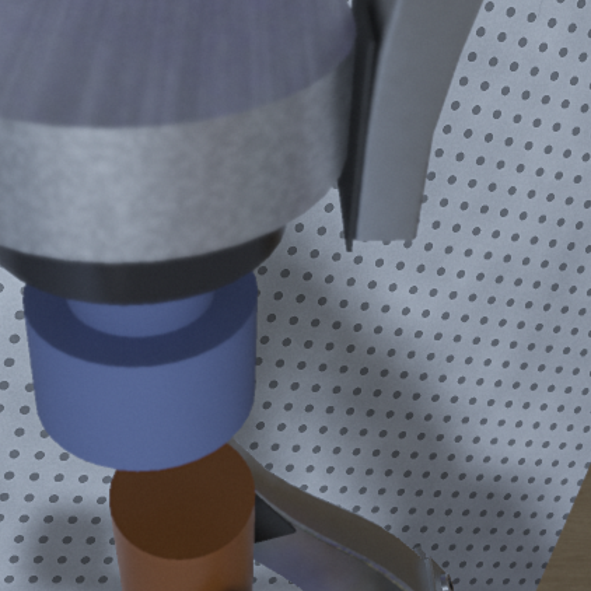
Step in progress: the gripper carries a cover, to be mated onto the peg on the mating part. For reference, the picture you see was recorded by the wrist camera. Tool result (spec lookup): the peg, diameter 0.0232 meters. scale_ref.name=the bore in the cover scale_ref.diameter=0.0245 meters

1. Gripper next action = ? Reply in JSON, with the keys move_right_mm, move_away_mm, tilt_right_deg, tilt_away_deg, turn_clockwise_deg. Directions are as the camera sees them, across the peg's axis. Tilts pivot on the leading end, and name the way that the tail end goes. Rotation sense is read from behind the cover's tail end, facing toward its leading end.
{"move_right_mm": 4.2, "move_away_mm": -0.7, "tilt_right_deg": -2, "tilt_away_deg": -10, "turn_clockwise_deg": 0}
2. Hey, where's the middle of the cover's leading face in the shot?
(146,389)
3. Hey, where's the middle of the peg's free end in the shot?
(182,492)
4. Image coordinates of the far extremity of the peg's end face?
(176,431)
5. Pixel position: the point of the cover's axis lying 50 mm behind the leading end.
(129,69)
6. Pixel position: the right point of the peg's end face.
(254,484)
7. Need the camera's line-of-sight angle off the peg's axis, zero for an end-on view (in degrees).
32°
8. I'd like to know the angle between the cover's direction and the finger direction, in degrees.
10°
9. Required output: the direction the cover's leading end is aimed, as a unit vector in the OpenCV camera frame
[-0.01, 0.84, 0.55]
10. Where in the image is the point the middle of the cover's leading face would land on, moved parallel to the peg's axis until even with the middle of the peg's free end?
(155,491)
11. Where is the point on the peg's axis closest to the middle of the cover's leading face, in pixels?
(175,390)
